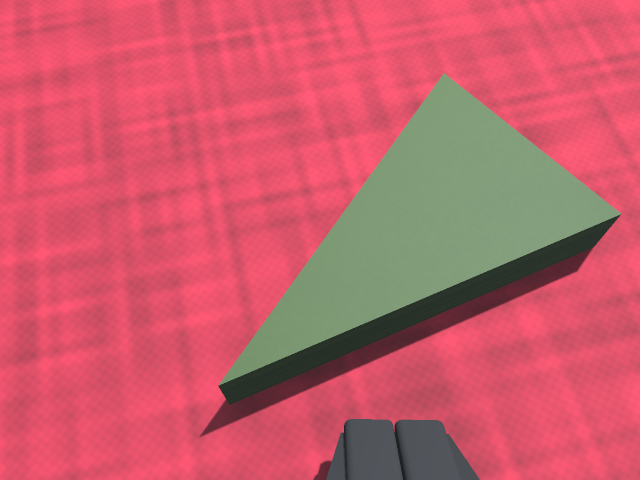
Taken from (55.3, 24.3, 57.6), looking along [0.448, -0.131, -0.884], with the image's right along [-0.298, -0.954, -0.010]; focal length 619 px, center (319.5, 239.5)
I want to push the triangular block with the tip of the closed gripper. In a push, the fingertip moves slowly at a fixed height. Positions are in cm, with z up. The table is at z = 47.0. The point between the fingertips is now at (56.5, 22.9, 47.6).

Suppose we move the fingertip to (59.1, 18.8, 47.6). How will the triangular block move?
It slides, and turns counterclockwise by about 15° (seen from above).
